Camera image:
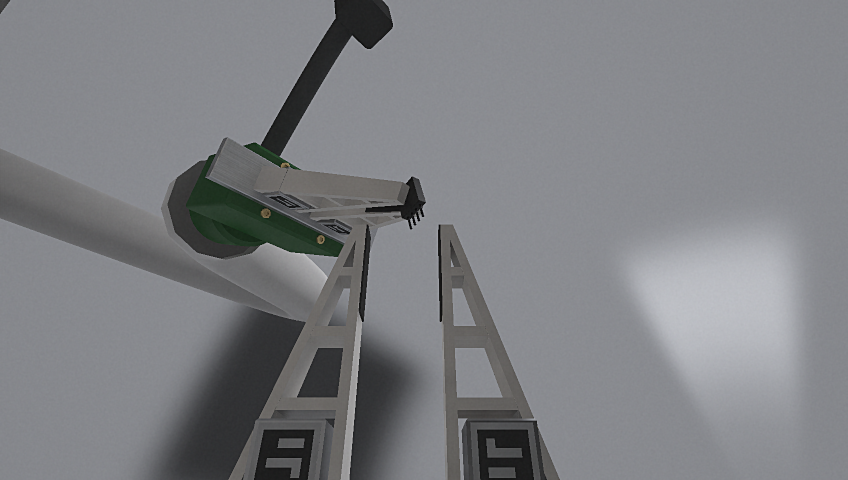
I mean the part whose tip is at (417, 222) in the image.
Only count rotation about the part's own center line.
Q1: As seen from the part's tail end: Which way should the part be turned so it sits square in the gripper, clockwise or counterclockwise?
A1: counterclockwise
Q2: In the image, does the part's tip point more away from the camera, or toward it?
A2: toward
